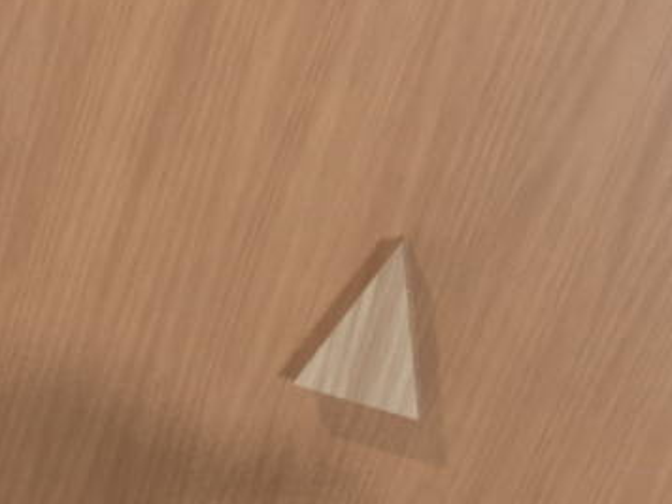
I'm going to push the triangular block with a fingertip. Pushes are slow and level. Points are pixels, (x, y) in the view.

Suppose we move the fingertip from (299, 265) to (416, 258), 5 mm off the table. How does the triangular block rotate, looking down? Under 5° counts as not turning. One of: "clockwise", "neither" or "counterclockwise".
clockwise
